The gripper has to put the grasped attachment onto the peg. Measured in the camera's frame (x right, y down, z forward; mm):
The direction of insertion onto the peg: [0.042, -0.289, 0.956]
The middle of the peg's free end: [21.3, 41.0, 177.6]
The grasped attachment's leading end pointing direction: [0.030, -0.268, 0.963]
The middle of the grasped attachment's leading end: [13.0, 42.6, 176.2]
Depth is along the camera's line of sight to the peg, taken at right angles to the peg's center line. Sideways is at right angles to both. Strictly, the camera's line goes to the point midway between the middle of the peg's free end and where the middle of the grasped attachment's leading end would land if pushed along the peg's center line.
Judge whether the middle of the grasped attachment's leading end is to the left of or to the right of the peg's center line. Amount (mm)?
Left, 8 mm

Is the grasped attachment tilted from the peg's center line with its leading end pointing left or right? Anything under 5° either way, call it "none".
none

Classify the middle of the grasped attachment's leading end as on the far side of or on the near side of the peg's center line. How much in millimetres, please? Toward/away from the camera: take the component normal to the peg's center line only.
0 mm

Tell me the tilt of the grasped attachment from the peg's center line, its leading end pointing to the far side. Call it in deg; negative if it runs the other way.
+1
